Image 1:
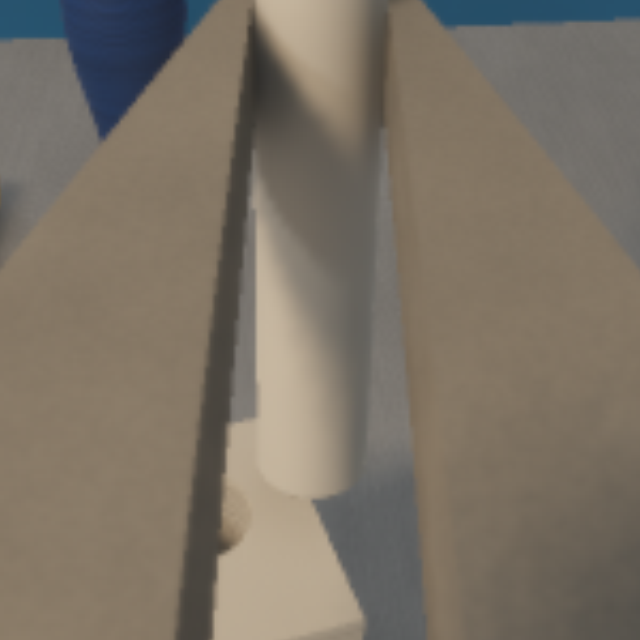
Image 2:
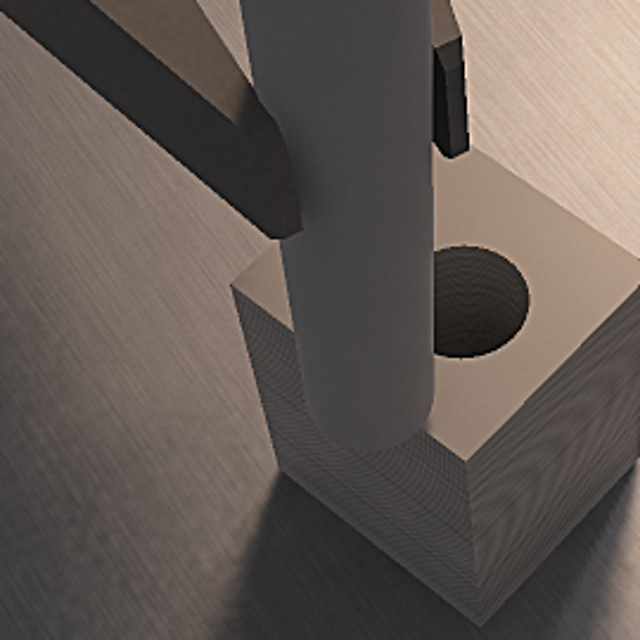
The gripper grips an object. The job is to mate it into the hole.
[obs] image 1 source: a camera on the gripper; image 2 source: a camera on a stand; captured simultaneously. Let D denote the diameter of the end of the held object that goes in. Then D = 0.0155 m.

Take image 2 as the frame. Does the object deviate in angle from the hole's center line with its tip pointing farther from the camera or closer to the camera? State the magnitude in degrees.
Farther, 8°
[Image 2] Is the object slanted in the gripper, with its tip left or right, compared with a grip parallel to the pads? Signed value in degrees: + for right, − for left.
1
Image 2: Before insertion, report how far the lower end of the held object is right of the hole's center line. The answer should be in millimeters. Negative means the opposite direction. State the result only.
-12.6
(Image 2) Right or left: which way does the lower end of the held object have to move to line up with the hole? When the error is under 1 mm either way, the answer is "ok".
Right
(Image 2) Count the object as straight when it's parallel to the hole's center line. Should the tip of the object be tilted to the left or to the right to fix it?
The tip should be tilted to the right.
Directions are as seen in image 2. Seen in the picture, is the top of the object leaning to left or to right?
right
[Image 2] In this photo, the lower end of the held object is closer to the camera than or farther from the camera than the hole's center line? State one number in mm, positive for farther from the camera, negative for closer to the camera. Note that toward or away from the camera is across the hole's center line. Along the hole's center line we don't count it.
-13.4
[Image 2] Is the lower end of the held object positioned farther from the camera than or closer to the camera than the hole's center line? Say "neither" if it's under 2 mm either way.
Closer
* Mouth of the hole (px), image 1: (192, 514)
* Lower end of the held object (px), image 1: (312, 466)
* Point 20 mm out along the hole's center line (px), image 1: (181, 424)
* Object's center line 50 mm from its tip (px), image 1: (317, 164)
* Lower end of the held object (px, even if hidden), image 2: (370, 394)
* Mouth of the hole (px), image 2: (462, 301)
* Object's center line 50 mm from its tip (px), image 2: (352, 192)
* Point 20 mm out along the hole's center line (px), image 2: (455, 207)
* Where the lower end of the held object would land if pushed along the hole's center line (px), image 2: (371, 405)
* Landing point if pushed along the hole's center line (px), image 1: (312, 477)
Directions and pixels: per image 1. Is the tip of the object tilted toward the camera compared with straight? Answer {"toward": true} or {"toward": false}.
{"toward": true}
